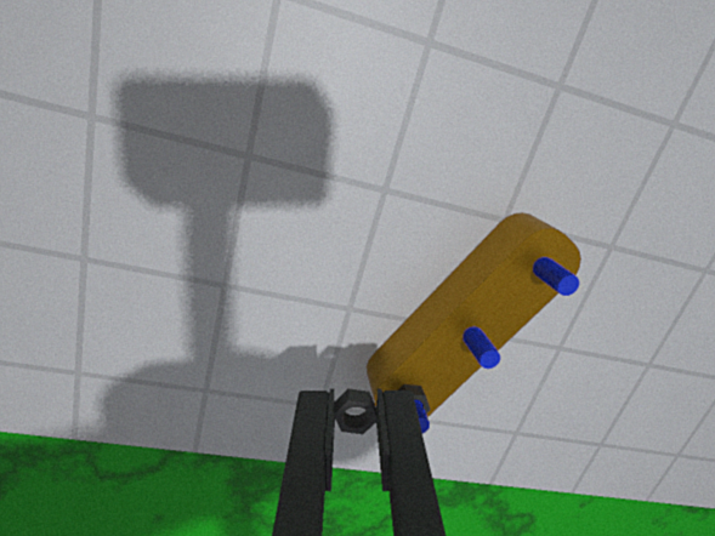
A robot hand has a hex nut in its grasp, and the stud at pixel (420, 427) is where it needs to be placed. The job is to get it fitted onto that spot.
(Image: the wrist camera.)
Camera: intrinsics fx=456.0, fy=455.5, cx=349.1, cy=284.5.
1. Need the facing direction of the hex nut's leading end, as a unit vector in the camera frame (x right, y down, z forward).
[-0.03, -0.40, 0.92]
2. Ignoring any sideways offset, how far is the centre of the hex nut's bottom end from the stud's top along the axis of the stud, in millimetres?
5.1 mm
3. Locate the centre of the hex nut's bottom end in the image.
[355, 404]
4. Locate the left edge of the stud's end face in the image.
[410, 430]
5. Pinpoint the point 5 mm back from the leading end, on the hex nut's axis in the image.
[355, 414]
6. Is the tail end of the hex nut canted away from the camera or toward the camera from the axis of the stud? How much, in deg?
toward, 2°
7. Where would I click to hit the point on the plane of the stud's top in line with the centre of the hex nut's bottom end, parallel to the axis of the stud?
[353, 395]
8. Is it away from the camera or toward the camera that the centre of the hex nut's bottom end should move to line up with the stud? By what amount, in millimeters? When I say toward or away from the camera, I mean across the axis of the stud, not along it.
away, 22.9 mm
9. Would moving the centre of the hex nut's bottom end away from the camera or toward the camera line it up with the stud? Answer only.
away
